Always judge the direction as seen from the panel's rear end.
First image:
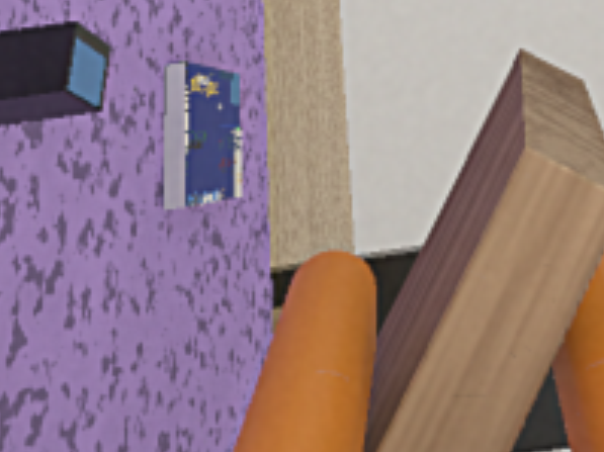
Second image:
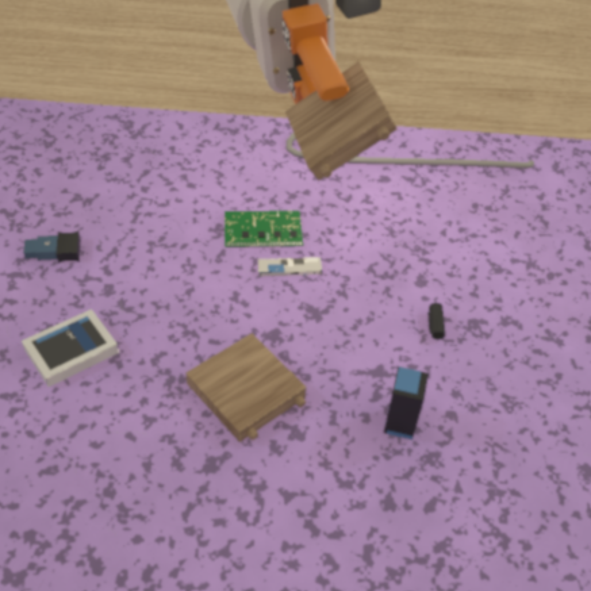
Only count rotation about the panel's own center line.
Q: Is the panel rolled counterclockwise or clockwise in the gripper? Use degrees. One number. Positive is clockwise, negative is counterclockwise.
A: +27
